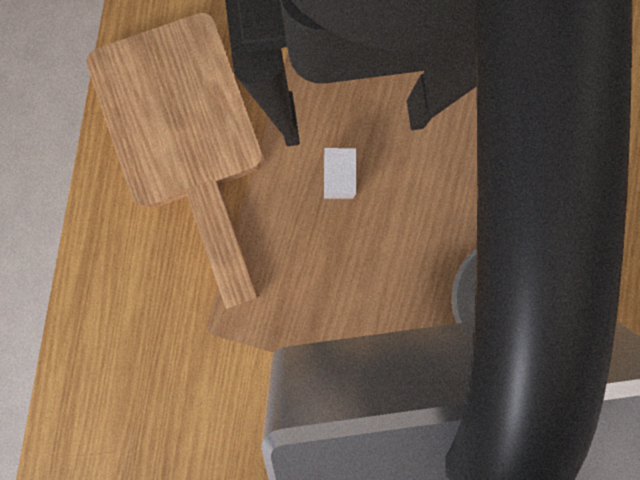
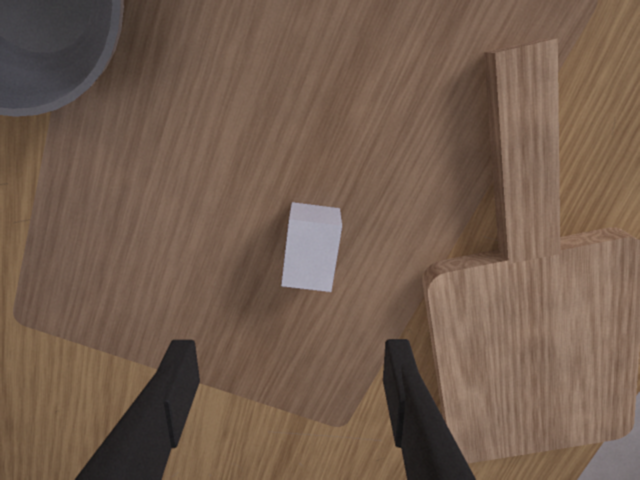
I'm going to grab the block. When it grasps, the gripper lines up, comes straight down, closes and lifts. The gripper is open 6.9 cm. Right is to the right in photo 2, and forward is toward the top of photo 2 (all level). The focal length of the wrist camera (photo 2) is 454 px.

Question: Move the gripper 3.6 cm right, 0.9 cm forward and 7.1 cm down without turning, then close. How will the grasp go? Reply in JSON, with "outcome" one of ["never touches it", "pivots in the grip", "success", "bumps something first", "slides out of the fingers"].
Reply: {"outcome": "bumps something first"}

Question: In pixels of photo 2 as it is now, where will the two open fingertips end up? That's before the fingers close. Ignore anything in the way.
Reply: (300, 256) and (436, 256)

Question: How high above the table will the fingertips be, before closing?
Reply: 1.3 cm

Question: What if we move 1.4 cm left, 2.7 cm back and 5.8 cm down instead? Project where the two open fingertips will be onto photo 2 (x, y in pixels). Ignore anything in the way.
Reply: (203, 332) and (338, 331)

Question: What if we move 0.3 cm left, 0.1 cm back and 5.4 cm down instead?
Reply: (218, 291) and (362, 291)
